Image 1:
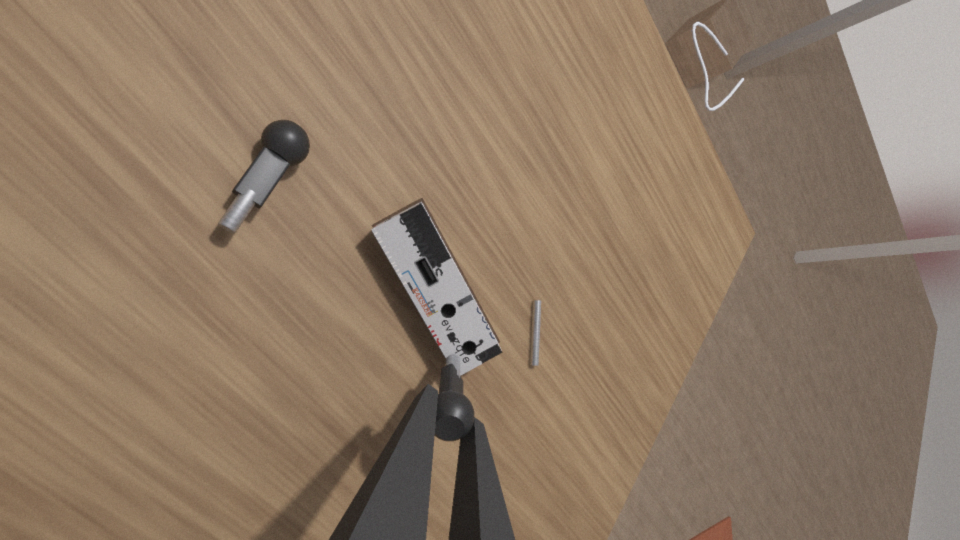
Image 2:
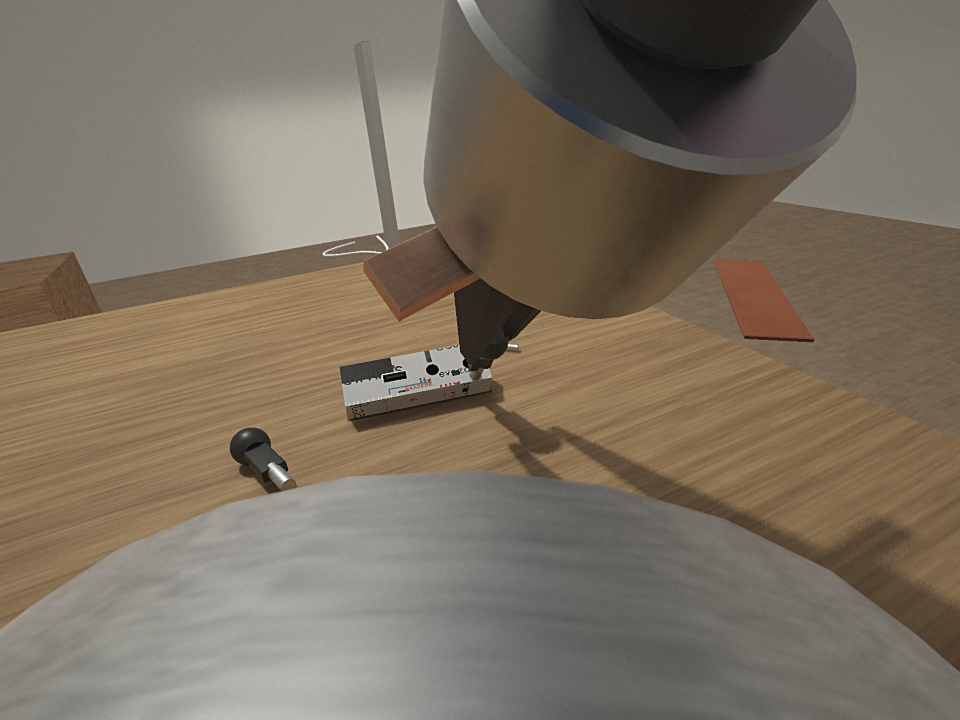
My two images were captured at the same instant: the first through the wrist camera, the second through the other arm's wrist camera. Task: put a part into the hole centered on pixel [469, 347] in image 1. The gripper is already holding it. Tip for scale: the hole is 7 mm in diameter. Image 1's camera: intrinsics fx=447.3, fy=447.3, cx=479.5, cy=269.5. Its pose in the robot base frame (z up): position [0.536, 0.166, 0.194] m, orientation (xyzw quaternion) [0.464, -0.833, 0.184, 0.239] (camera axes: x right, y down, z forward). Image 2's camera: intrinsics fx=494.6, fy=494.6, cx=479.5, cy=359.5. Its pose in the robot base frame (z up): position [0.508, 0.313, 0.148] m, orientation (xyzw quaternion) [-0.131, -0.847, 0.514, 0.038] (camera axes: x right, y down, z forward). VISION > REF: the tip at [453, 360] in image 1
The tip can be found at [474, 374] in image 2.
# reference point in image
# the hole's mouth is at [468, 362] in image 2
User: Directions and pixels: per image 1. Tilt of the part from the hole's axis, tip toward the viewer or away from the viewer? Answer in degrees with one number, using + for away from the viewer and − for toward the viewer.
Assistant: -6
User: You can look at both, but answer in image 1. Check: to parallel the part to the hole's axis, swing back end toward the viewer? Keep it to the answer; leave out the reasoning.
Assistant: yes
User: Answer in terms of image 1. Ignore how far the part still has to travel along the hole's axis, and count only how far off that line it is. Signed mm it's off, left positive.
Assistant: 8.4 mm
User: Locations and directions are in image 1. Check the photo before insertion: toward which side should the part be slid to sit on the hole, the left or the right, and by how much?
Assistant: The right, 8.4 mm
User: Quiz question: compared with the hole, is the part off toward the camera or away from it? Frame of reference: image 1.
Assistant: Away from it
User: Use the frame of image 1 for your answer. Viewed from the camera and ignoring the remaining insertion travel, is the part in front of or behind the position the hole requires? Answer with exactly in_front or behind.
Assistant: behind
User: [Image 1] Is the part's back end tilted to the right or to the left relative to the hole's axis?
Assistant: left
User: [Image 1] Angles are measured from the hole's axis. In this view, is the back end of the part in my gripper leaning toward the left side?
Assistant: Yes
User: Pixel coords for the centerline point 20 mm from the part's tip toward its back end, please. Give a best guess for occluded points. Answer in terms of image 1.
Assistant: [452, 384]
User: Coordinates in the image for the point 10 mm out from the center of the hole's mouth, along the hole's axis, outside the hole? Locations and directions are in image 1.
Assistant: [471, 355]
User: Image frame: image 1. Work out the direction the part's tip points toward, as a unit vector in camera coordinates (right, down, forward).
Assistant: [-0.03, -0.31, 0.95]
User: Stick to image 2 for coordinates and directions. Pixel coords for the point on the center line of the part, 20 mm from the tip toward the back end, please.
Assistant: [481, 359]
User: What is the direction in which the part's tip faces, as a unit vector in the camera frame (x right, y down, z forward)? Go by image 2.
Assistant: [-0.17, 0.41, 0.90]
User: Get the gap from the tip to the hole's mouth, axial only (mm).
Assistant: 1.7 mm
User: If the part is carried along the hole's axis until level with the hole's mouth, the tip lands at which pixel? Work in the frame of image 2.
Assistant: [474, 376]
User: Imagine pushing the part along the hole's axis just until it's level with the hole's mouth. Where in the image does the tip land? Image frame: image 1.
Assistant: [453, 358]
